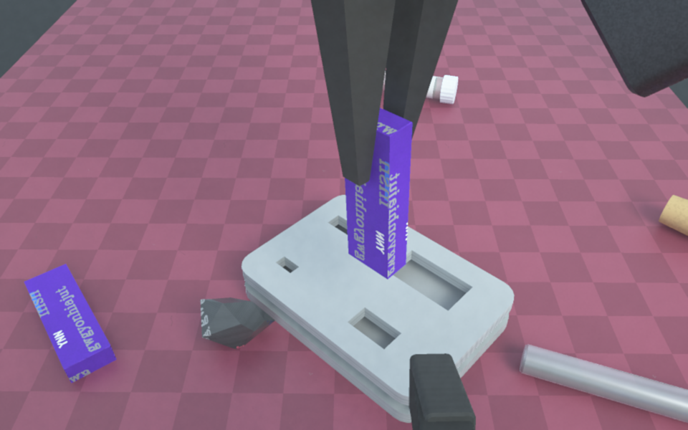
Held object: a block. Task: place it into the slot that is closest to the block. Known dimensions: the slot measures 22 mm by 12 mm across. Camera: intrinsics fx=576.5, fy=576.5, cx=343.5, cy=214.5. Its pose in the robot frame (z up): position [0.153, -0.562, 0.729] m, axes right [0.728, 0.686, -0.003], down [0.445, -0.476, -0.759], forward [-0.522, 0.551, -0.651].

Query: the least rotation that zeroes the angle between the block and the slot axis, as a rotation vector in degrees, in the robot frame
[-2, 1, 0]
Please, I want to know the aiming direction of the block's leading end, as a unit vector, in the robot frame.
[0.02, 0.03, -1.00]
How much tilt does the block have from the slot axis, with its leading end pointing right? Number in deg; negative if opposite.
2
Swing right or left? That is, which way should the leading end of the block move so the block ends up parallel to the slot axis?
left
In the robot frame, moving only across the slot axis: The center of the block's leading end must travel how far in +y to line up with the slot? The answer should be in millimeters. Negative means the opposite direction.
0
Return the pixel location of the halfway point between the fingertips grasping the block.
(374, 171)
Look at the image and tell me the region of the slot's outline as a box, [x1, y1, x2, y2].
[347, 307, 401, 349]
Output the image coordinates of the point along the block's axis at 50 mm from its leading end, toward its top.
(376, 158)
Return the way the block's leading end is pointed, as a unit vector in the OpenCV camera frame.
[0.04, 0.75, 0.66]
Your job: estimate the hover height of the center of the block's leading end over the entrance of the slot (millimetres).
44 mm
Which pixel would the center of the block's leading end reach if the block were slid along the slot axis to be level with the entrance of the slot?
(373, 328)
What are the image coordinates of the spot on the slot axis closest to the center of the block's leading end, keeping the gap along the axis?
(377, 259)
